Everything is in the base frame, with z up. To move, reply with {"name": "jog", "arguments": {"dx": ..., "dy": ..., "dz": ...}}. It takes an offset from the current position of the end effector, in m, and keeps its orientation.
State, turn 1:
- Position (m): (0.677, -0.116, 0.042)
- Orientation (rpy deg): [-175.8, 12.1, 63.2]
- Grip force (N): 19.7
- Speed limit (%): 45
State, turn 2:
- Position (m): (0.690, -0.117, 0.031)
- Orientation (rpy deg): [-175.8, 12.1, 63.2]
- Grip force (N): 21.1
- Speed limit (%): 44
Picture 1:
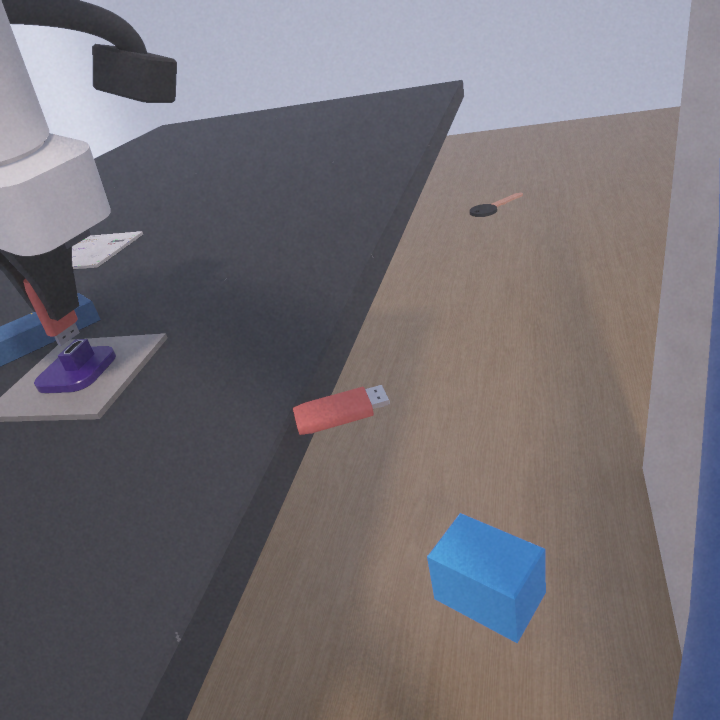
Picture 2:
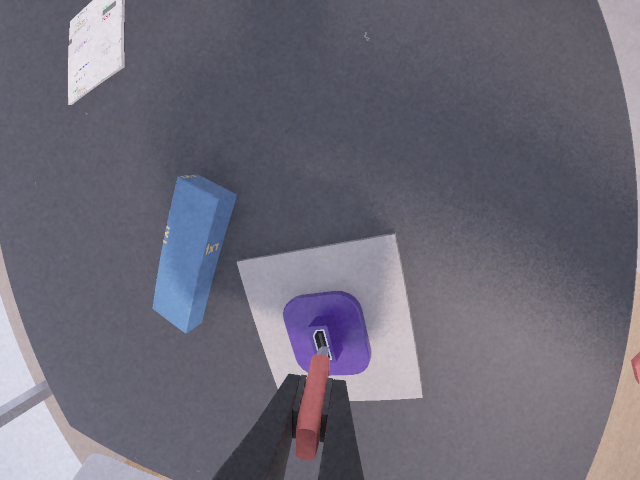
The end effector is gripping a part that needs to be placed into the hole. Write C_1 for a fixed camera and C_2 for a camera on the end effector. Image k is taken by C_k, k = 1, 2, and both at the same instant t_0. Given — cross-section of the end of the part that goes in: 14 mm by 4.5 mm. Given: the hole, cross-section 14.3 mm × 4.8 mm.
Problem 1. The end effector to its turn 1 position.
{"name": "jog", "arguments": {"dx": -0.013, "dy": 0.001, "dz": 0.011}}
